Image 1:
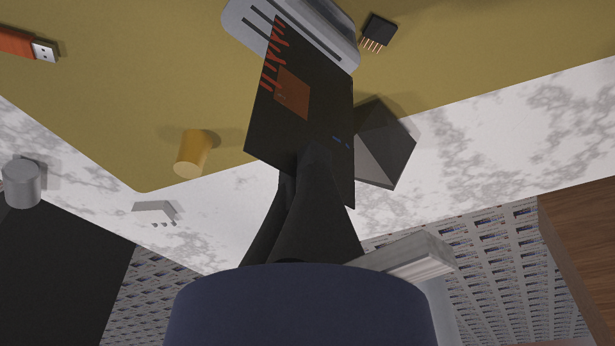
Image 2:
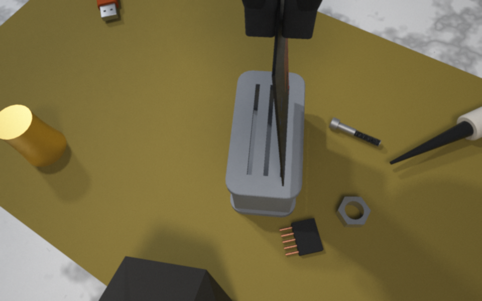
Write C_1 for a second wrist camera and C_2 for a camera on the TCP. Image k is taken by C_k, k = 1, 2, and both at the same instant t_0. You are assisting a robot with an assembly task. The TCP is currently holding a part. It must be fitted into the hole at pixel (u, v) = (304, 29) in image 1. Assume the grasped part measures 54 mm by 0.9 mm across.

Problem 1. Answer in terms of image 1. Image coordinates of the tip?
(317, 48)
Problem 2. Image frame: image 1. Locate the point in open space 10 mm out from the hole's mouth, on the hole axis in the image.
(303, 38)
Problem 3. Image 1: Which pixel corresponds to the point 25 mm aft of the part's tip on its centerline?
(314, 79)
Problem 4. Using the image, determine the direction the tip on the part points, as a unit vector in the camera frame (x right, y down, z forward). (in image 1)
[0.06, -0.81, 0.58]
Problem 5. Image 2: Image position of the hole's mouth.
(284, 128)
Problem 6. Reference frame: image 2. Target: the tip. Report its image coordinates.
(285, 135)
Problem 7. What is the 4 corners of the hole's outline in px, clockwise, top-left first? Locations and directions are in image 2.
(285, 85), (289, 85), (284, 177), (279, 177)
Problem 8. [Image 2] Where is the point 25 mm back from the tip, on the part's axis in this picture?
(284, 109)
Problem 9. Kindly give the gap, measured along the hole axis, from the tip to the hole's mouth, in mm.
10 mm
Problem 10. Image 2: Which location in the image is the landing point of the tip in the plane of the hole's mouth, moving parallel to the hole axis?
(284, 143)
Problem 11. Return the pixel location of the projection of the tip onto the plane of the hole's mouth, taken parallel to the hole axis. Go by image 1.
(316, 39)
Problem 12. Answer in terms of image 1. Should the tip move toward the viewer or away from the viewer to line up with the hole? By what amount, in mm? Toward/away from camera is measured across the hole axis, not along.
Toward, 6 mm
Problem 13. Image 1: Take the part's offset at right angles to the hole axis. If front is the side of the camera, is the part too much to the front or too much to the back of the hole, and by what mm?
Too much to the back, 6 mm.
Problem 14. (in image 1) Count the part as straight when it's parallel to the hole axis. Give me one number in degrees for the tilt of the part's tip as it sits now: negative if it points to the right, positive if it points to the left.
-4°
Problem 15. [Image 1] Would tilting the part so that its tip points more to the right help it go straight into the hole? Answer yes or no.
no
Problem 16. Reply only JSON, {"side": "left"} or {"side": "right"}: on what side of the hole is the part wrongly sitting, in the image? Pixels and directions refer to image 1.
{"side": "right"}
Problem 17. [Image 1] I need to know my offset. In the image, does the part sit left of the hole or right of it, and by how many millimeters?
Right of it, 7 mm
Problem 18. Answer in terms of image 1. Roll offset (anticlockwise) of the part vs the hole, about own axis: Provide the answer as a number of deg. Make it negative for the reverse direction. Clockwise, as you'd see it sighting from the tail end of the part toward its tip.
0
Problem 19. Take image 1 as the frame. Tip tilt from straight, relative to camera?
4° toward the camera.
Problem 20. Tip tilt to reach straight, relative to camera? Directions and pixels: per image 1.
4° away from the camera.
